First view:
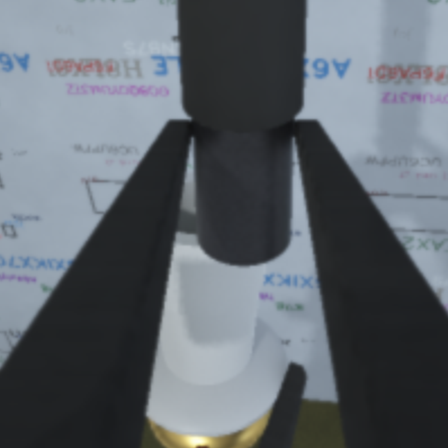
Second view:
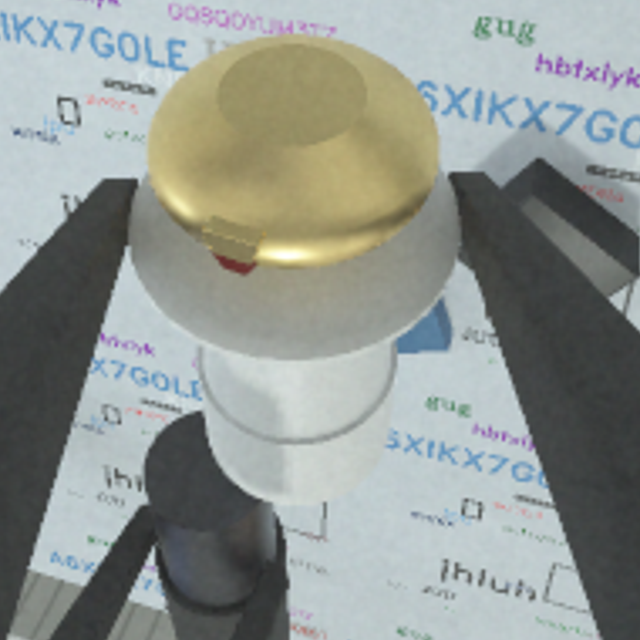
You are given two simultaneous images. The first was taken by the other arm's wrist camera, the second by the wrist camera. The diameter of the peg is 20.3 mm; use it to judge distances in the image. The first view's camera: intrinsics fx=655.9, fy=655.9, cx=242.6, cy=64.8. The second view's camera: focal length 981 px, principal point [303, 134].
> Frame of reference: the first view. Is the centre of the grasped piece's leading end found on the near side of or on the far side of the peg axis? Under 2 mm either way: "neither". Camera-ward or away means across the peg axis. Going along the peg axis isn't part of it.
far side
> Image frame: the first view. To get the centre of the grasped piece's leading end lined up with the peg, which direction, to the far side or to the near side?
near side
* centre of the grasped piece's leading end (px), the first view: [202, 205]
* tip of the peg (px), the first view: [244, 234]
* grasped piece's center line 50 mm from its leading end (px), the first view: [208, 362]
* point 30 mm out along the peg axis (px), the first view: [245, 338]
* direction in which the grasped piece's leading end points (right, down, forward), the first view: [-0.01, -0.92, -0.40]
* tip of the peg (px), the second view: [207, 467]
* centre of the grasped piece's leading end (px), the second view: [298, 417]
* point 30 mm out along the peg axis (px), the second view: [190, 367]
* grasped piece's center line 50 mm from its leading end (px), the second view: [294, 221]
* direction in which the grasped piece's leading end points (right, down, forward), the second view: [0.01, 0.70, 0.71]
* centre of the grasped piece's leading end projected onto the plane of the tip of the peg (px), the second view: [298, 422]
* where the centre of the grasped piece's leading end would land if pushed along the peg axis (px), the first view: [201, 198]
